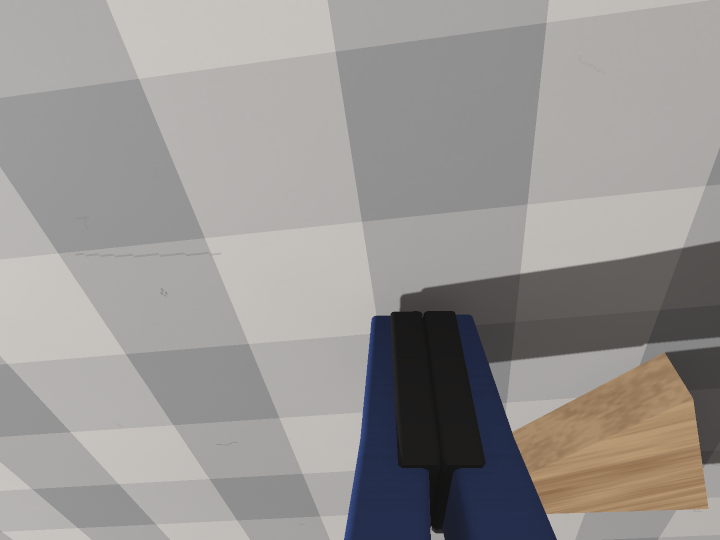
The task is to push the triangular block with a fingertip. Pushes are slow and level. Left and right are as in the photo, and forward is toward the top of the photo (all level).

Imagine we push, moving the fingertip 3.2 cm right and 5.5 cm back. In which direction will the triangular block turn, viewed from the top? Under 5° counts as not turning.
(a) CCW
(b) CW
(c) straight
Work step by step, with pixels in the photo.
The push goes from (419, 351) to (515, 480).
In the photo, it goes mostly down.
The center of mass is at (593, 459). Projected to the push's height, it's at (592, 455).
The push's line passes left of the center of mass.
Pushing down, left of the center of mass, turns it counterclockwise.
Answer: a

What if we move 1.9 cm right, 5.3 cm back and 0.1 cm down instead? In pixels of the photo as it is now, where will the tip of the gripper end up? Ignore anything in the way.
(472, 472)

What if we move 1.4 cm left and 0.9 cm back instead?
(352, 377)
